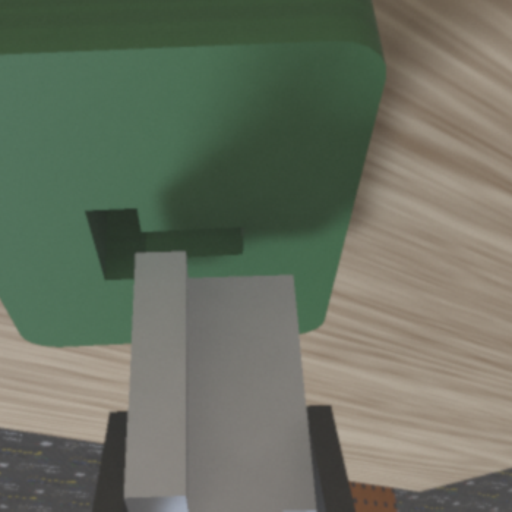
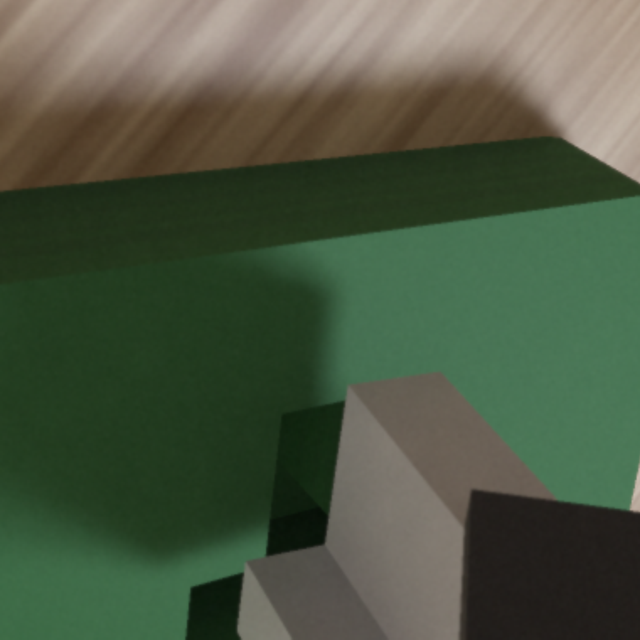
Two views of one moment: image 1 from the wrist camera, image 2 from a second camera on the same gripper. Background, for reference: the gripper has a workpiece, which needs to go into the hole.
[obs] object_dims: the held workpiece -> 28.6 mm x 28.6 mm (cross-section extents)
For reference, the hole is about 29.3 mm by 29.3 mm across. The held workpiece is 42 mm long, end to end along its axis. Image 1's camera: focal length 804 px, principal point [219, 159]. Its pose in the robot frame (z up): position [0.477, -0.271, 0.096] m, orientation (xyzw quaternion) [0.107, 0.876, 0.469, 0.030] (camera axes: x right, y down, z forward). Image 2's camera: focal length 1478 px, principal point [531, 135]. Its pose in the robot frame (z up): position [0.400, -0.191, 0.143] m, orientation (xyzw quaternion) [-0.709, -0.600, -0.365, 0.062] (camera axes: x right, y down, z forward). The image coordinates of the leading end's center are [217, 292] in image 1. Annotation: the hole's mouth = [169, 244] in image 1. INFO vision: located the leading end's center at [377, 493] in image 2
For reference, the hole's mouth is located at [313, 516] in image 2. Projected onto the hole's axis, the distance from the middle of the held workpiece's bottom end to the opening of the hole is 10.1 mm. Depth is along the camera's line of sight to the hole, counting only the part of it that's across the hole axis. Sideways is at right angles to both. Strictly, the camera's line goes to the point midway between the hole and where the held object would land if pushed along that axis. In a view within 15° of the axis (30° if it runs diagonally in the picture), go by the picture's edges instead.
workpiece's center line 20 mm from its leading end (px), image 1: [219, 391]
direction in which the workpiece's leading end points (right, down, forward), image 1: [-0.03, -0.77, 0.64]
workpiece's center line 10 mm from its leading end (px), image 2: [418, 548]
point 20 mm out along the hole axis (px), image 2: [406, 619]
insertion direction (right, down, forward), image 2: [-0.59, -0.35, 0.73]
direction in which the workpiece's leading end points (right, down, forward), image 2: [-0.51, -0.38, 0.78]
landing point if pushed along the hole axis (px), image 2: [330, 446]
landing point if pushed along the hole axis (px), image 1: [214, 245]
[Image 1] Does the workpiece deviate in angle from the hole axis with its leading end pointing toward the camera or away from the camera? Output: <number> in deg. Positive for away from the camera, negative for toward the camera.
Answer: +6
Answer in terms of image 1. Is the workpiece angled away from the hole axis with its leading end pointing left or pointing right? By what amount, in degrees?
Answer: 1° right
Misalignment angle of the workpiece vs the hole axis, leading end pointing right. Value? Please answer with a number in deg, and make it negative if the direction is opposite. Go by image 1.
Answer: +1
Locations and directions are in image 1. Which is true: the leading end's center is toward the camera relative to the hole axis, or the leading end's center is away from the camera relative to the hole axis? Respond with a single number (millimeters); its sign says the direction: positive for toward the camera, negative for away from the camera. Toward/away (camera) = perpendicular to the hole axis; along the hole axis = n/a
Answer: -0.9
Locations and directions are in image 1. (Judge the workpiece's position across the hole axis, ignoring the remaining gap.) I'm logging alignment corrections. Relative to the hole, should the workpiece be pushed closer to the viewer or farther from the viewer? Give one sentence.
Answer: It should be pushed closer to the viewer.
